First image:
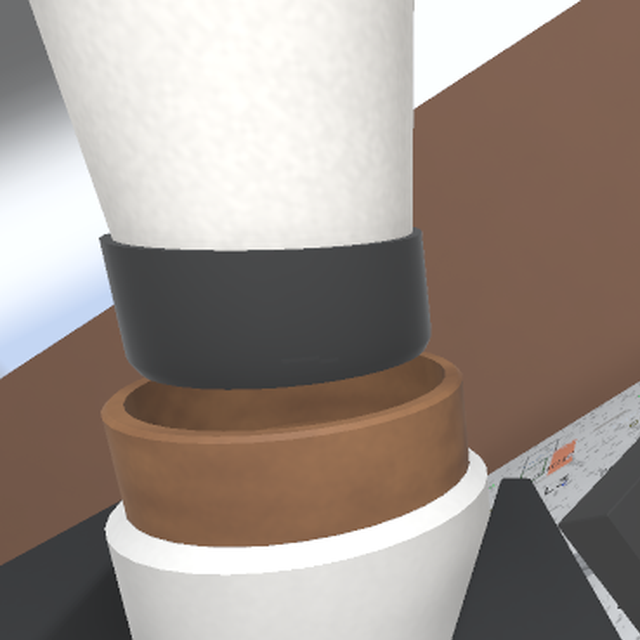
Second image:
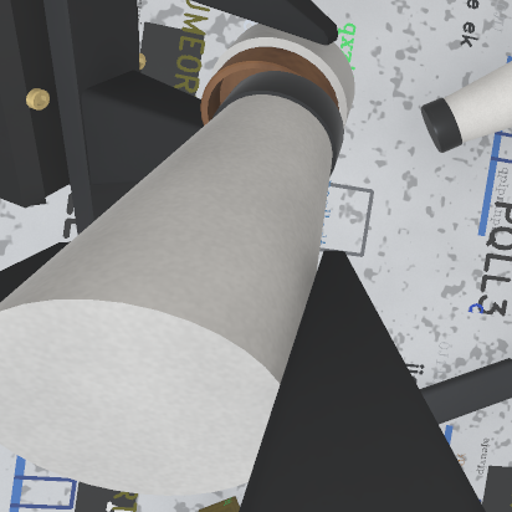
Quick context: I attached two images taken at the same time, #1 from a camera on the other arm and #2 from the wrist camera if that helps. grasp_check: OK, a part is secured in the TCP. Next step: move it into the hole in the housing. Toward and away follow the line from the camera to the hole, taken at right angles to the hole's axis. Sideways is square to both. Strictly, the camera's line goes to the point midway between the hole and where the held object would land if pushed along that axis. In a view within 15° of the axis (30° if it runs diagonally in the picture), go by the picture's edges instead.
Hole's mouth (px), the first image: (297, 382)
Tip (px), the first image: (292, 352)
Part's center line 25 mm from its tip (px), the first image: (245, 50)
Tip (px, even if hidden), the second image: (286, 123)
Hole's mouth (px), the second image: (267, 123)
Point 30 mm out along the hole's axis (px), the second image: (220, 203)
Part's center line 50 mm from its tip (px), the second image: (199, 287)
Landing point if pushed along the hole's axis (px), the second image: (288, 120)
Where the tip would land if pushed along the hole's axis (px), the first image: (294, 368)
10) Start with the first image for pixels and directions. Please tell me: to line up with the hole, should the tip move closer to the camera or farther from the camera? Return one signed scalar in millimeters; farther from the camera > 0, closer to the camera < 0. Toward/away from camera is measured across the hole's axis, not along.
-4.6
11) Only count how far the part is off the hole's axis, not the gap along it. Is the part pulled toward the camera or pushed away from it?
pushed
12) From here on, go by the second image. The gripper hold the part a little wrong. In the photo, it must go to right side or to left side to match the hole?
Left side
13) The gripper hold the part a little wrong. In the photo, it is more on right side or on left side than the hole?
Right side
